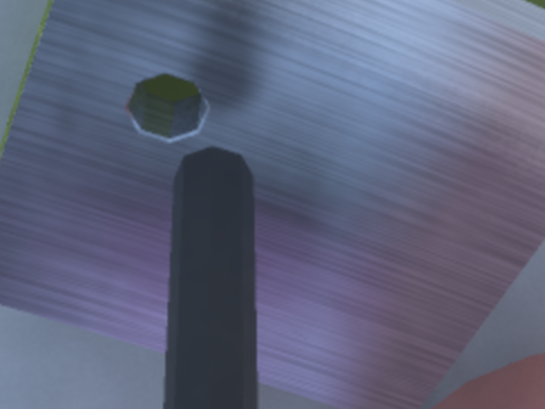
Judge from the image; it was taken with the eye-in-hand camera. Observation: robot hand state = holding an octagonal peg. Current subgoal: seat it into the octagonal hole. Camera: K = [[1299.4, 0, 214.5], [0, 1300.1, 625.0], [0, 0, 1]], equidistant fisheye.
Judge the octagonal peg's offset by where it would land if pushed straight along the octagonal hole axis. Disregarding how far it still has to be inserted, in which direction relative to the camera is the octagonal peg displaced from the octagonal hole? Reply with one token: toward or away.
away
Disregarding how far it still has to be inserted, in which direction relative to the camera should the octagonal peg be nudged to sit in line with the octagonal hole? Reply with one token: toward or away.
toward
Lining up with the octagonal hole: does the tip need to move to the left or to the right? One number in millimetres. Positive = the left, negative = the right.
+5.4
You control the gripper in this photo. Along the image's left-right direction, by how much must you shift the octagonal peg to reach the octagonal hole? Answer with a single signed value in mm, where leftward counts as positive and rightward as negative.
+5.4 mm
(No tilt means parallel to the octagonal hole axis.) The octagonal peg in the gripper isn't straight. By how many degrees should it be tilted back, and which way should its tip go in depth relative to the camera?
2°, tip away from the camera
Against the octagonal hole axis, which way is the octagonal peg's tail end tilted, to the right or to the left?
right
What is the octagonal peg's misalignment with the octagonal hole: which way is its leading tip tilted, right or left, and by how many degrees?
Left, 3 degrees
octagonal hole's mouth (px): [167, 108]
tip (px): [213, 176]
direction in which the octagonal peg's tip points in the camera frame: [0.01, -0.85, 0.52]
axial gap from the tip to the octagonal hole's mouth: 8.9 mm
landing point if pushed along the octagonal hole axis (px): [219, 126]
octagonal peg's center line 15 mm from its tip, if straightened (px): [203, 276]
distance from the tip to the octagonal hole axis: 5.6 mm
